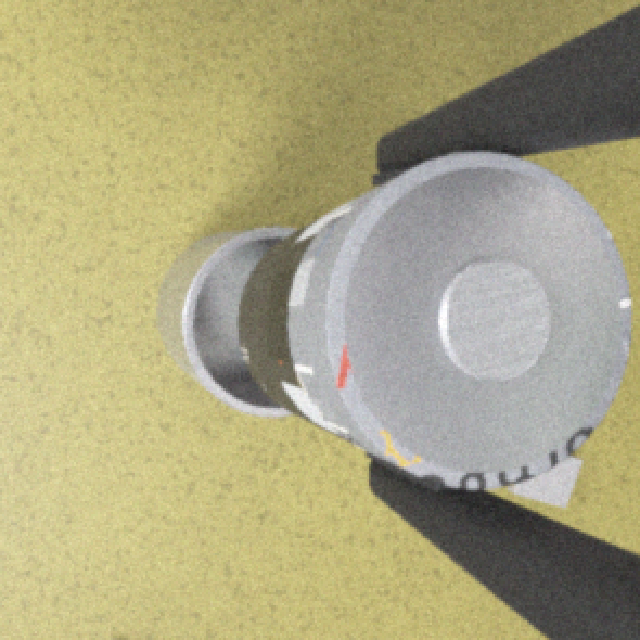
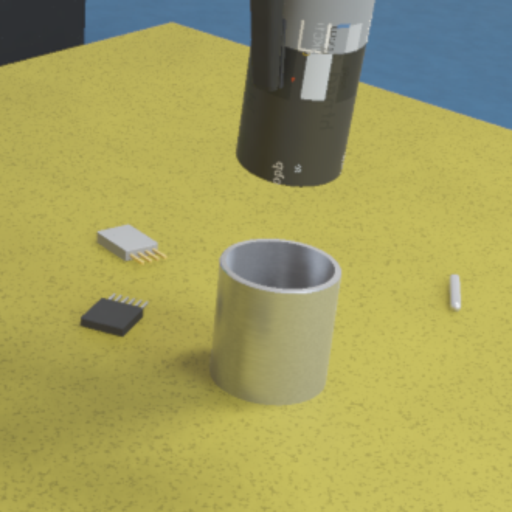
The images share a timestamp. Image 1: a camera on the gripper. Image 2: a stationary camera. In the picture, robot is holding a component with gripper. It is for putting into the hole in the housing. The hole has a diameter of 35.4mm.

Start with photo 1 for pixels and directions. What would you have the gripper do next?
Tilt the component's back end 3° toward the bottom of the picture and 6° away from the viewer, pivoting on its tip. Shift the component 2.7 mm toward the bottom of the picture and 0.8 mm away from the viewer. Then guide it straight in.
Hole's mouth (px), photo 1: [278, 323]
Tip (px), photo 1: [336, 323]
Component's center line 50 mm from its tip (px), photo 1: [450, 321]
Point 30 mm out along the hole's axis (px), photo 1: [325, 337]
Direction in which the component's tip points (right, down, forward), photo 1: [-0.15, 0.09, 0.98]
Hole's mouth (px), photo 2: [280, 264]
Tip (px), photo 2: [289, 161]
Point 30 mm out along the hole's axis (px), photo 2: [291, 176]
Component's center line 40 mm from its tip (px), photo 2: [309, 37]
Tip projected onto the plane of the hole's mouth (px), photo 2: [276, 267]
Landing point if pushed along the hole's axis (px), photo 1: [278, 309]
